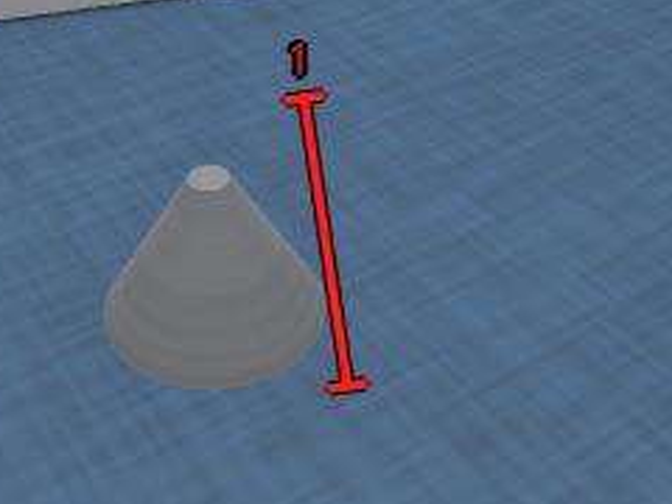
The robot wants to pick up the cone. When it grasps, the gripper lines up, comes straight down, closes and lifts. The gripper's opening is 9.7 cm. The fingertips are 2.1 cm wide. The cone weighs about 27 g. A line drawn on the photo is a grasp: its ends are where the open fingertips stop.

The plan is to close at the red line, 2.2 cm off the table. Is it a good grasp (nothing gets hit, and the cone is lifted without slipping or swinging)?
No
